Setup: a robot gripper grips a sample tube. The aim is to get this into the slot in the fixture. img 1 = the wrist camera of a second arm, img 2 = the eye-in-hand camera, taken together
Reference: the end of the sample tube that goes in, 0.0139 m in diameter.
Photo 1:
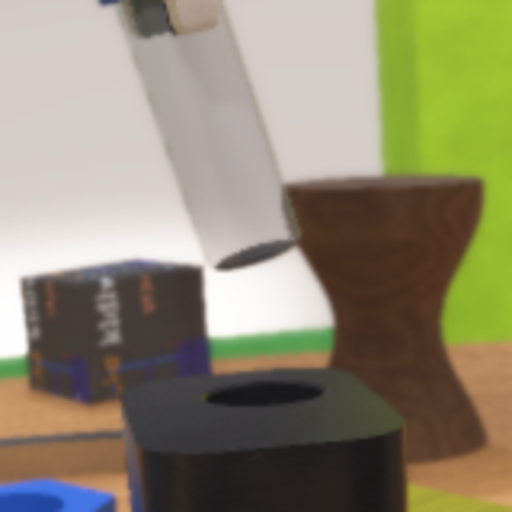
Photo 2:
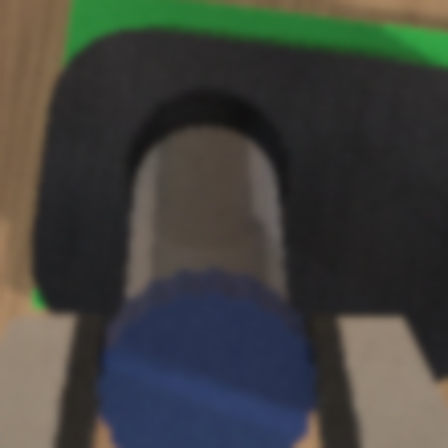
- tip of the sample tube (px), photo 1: [255, 255]
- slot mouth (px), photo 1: [264, 392]
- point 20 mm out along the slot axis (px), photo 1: [256, 255]
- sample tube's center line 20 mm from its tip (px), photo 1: [210, 122]
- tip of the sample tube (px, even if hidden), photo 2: [205, 190]
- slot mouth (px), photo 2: [206, 171]
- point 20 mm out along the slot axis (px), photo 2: [198, 187]
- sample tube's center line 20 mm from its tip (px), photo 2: [206, 269]
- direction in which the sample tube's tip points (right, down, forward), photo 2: [0.00, -0.26, 0.97]
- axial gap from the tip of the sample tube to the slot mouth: 20.1 mm
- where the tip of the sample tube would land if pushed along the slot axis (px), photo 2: [213, 174]
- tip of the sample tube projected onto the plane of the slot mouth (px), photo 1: [263, 393]

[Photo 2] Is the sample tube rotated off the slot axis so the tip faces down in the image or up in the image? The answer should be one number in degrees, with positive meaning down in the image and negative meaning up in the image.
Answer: -16

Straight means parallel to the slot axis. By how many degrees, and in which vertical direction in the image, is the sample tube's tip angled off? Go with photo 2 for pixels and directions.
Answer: 16° up

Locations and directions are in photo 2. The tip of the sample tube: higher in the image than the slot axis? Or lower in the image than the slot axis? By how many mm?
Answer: 0.3 mm lower

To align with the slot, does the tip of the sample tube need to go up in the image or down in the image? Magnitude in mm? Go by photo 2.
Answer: 0.3 mm up

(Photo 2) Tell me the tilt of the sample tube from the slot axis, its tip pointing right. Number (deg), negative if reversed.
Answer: -2

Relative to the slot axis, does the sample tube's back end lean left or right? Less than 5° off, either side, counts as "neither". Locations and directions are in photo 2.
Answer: neither
